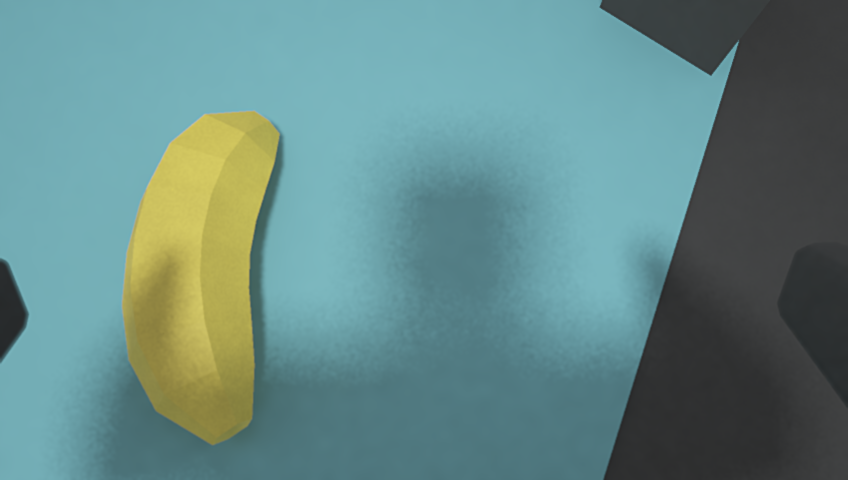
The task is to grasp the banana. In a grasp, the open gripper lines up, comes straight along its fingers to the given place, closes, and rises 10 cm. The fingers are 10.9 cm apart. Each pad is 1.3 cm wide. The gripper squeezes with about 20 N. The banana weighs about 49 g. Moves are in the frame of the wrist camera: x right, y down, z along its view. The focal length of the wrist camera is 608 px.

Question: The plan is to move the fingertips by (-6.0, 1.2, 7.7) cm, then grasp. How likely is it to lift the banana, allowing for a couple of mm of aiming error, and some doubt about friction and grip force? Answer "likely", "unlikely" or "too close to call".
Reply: likely
